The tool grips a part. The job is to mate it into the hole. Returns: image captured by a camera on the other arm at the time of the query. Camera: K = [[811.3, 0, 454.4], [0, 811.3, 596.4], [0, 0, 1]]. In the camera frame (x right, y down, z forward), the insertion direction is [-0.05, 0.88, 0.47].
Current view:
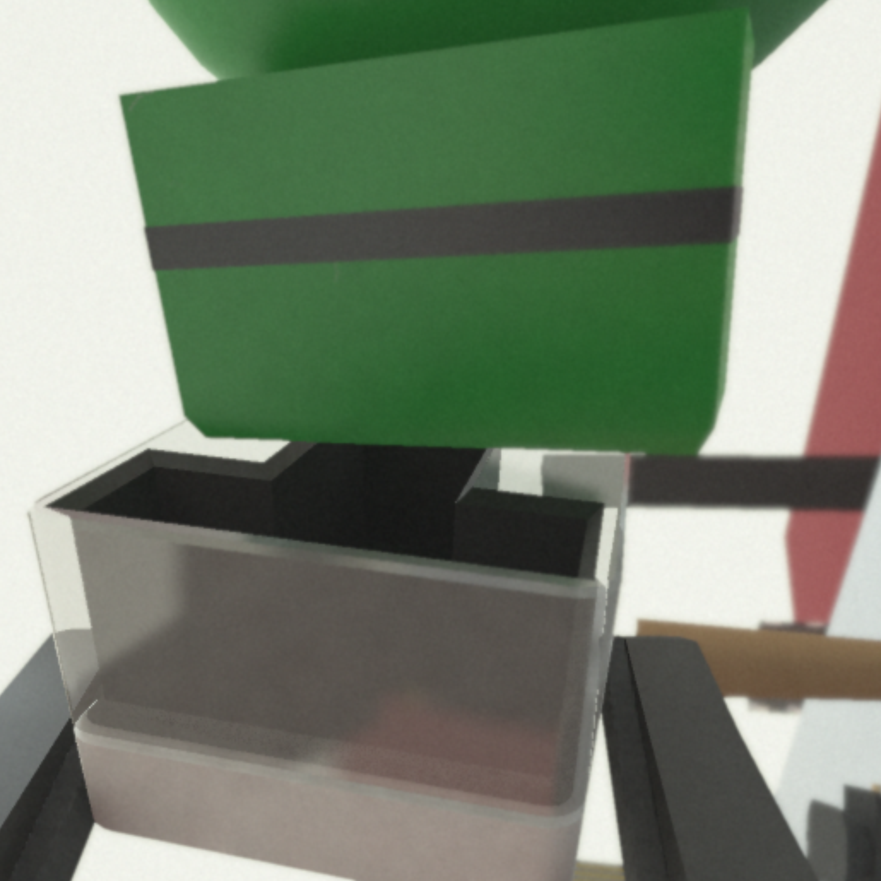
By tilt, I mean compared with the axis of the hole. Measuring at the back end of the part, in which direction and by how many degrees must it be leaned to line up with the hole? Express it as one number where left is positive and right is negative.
-6.1°
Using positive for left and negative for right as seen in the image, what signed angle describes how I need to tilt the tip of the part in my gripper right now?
6.1°
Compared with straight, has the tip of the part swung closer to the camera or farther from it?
closer
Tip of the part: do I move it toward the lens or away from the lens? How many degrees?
Away from the lens, 3.1°
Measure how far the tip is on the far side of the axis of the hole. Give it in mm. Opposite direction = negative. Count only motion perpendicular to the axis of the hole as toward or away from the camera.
-2
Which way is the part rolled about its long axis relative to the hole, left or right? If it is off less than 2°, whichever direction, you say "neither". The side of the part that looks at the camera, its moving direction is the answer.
left
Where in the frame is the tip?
(501, 391)
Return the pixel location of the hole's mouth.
(384, 453)
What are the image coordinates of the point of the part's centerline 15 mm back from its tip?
(492, 127)
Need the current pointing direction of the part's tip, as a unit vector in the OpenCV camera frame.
[0.06, 0.90, 0.43]
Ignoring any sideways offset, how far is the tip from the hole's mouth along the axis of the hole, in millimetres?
5 mm
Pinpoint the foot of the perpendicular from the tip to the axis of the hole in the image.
(385, 380)
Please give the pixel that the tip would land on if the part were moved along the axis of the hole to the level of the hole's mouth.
(496, 466)
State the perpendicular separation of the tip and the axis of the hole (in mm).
8 mm
